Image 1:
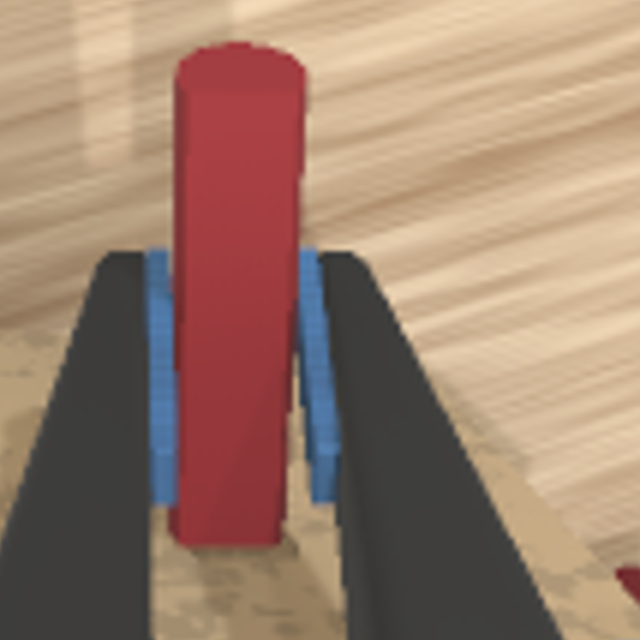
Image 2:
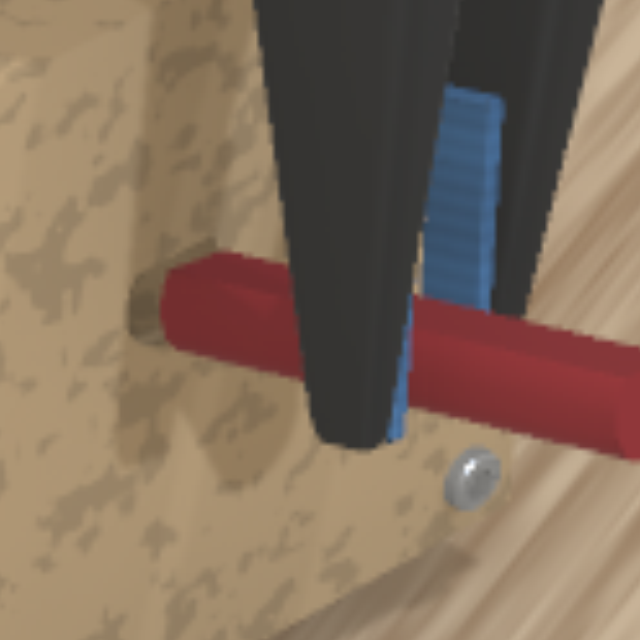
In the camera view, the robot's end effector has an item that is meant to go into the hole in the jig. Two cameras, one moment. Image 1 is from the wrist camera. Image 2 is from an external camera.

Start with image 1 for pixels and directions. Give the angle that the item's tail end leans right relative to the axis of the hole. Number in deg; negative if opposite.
-7
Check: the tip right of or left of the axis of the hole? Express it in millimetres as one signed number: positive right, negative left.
-1.1
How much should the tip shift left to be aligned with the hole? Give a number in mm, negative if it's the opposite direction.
-1.1
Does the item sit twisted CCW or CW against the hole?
It sits twisted 15° CW.
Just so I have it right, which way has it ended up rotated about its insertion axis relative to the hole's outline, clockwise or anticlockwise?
Clockwise
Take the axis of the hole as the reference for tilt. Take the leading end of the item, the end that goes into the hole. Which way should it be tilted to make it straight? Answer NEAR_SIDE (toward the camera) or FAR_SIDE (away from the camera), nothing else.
NEAR_SIDE
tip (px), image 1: (226, 525)
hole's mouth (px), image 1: (237, 541)
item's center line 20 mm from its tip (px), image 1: (234, 317)
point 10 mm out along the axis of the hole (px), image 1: (260, 427)
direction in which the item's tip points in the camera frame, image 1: [0.00, 0.85, 0.52]
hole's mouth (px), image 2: (172, 287)
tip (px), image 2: (194, 292)
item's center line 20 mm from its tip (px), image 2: (415, 345)
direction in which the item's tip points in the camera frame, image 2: [-0.81, -0.21, 0.55]
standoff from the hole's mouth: 1.3 mm
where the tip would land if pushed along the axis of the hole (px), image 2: (182, 285)
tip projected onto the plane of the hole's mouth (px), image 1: (223, 540)
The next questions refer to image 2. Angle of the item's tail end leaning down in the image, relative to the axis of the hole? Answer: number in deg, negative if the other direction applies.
-16
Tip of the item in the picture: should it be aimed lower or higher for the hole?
higher
